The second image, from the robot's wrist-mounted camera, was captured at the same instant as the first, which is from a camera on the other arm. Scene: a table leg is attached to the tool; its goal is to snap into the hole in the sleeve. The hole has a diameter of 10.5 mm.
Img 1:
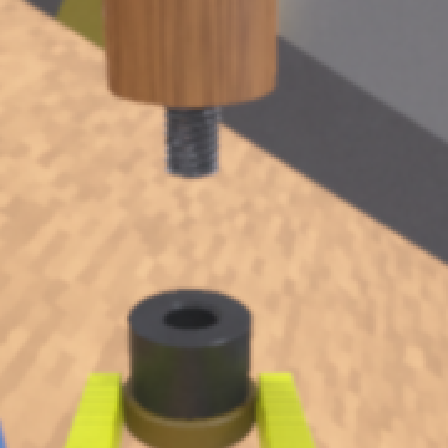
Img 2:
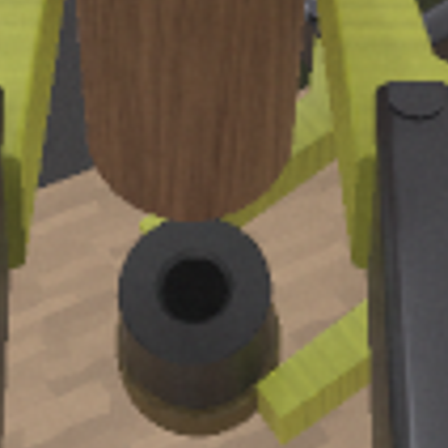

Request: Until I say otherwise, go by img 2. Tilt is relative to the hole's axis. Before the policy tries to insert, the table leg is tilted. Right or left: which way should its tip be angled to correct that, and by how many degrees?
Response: Right, 2 degrees

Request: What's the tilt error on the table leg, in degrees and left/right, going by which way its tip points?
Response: 2° left
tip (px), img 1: (192, 170)
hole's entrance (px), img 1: (190, 314)
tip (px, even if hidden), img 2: (190, 184)
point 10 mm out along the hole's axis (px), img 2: (192, 254)

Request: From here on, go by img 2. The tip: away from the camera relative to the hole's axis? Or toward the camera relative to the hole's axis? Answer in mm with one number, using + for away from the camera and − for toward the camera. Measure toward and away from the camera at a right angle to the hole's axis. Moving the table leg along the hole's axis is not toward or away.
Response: 0.7
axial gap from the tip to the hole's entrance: 29.3 mm
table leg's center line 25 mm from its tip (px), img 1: (190, 24)
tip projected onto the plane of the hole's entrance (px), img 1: (191, 316)
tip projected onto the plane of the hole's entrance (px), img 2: (197, 281)
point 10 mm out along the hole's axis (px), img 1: (190, 267)
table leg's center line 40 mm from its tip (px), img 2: (190, 14)

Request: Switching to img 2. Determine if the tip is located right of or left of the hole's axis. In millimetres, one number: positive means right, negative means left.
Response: 0.5
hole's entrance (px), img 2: (194, 286)

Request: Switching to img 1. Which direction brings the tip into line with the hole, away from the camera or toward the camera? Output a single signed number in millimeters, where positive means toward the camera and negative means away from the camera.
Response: -0.8

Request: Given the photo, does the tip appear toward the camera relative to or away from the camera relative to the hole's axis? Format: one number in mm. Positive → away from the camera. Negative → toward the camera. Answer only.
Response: -0.8
